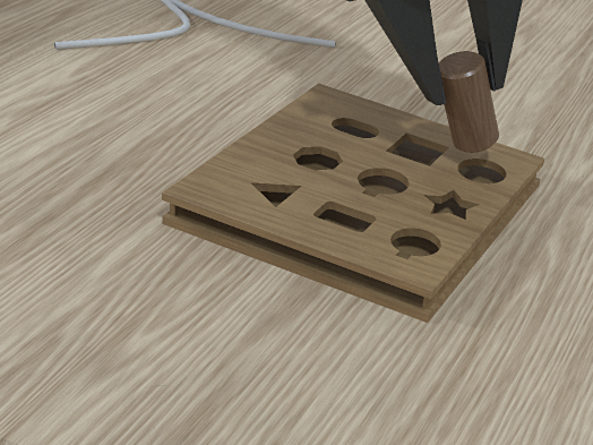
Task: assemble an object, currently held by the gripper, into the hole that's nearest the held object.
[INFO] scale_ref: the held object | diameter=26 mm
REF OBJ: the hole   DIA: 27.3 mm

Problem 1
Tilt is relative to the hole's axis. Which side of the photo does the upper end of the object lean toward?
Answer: The left.
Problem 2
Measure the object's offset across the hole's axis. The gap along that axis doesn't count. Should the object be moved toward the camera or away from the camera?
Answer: toward the camera
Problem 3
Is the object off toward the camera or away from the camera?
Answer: away from the camera
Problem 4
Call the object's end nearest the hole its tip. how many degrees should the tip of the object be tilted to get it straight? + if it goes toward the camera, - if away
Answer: +9°
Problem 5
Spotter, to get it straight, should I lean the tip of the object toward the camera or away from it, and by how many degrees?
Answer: Toward the camera, 9°
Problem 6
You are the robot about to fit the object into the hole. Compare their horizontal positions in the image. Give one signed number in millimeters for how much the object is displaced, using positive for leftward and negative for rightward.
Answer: +5.9 mm
